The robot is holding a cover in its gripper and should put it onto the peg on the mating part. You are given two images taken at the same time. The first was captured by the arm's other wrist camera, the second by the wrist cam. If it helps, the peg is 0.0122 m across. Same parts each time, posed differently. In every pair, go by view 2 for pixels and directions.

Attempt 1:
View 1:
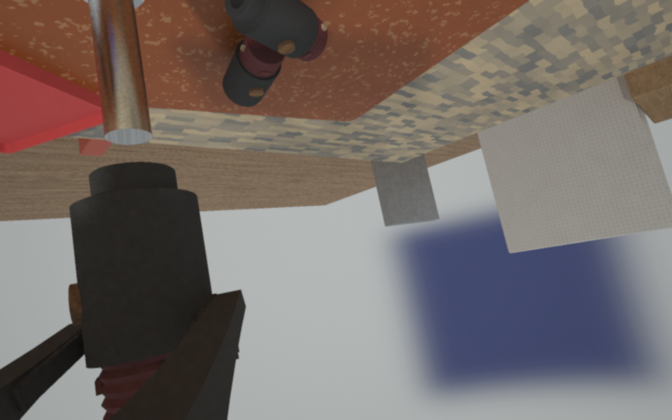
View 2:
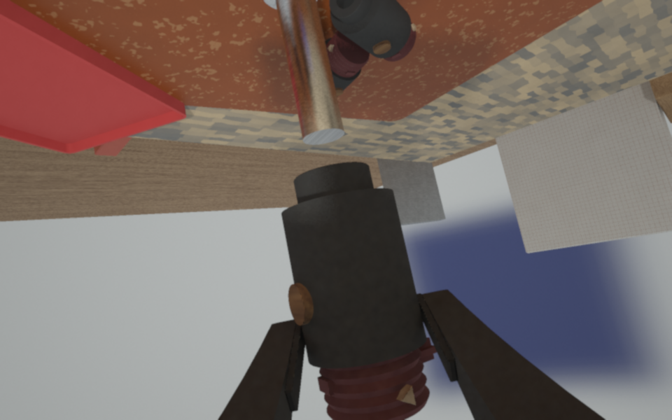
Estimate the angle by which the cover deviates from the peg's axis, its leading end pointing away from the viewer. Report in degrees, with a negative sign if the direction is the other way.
0.0

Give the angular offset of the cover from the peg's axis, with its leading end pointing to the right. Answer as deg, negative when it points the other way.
0.0
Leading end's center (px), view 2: [331, 174]
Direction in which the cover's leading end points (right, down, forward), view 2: [-0.20, -0.97, 0.14]

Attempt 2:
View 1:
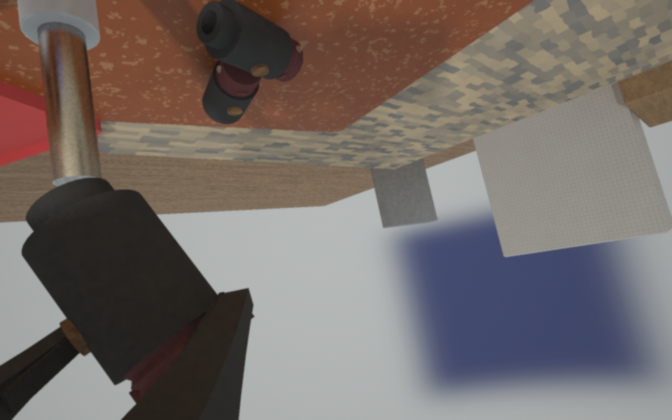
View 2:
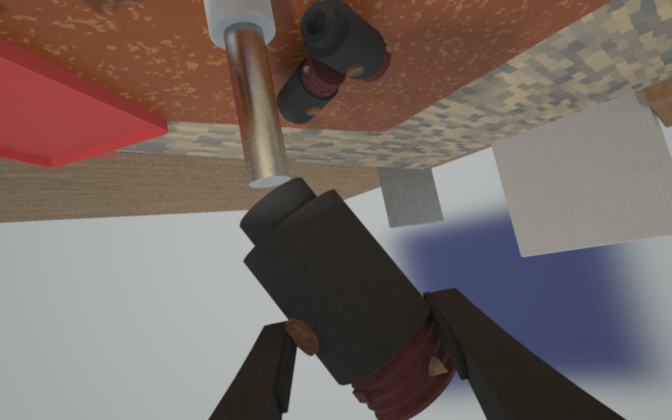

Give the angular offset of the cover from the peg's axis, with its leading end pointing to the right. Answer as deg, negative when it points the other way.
-27.7
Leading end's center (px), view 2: [271, 202]
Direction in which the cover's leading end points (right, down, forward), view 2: [-0.63, -0.77, 0.09]
